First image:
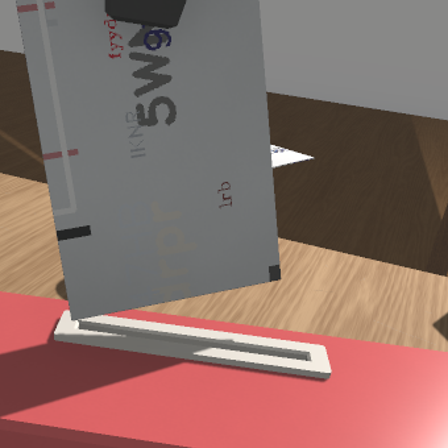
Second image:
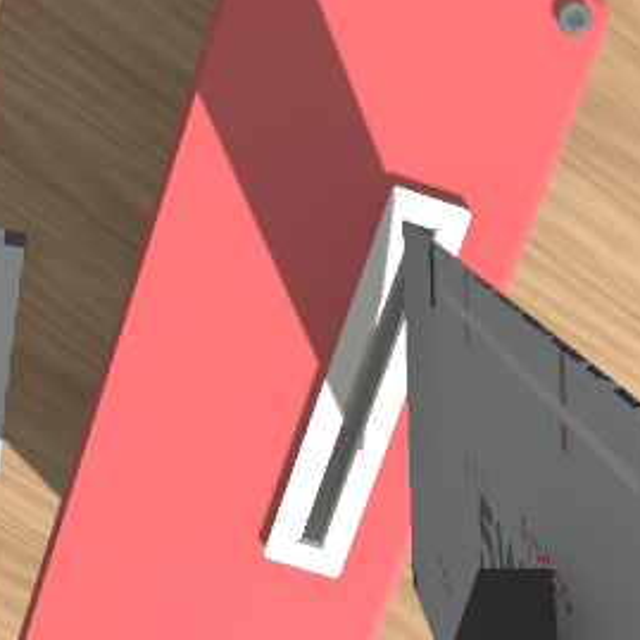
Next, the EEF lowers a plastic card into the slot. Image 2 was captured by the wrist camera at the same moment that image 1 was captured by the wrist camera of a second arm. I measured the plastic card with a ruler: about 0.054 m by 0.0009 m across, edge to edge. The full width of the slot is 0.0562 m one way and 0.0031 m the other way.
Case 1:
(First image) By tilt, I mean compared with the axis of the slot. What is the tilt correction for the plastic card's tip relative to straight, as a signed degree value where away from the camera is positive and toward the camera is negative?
+10°
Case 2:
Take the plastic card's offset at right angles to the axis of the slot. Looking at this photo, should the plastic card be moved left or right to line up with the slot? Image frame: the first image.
It should be moved right.
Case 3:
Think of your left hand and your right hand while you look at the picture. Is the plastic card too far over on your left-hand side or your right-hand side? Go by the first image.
It's too far over on the left-hand side.
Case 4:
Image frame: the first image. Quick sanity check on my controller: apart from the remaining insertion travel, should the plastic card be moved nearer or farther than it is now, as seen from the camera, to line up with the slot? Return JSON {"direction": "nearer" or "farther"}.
{"direction": "nearer"}
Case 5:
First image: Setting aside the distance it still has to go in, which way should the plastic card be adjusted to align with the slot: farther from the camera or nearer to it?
Nearer
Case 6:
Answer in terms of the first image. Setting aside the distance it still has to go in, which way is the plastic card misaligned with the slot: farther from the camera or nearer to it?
Farther
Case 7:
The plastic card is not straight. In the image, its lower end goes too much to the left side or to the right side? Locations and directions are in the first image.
right
